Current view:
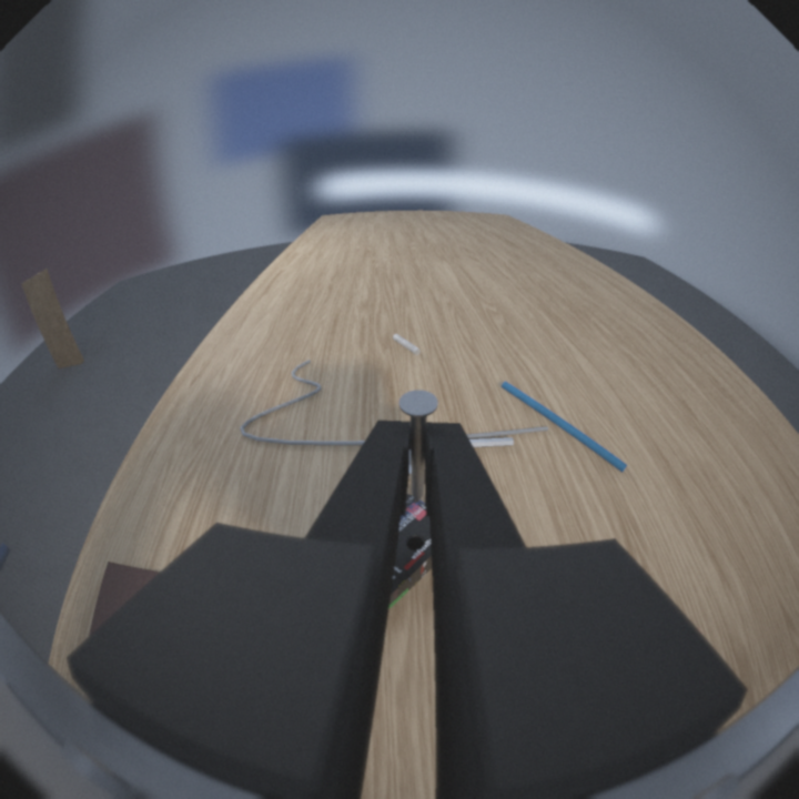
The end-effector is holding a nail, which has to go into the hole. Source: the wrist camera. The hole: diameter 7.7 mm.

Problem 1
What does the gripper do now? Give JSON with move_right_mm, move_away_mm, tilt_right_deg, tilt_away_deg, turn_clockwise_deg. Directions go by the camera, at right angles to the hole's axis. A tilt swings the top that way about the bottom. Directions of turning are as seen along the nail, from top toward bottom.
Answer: {"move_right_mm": 0.0, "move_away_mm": -10.8, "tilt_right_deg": 1, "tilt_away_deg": 0, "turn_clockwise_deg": 0}
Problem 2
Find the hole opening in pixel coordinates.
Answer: (415, 542)
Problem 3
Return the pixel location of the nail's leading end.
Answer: (417, 502)
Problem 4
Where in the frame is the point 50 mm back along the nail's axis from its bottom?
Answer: (418, 423)
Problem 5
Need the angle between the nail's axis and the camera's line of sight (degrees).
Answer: 32.4°
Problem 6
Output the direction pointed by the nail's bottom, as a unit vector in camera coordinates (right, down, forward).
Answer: [0.04, 0.77, 0.64]
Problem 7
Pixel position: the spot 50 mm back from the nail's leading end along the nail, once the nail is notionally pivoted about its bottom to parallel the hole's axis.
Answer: (421, 423)
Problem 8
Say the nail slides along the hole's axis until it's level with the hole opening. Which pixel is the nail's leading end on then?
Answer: (416, 523)
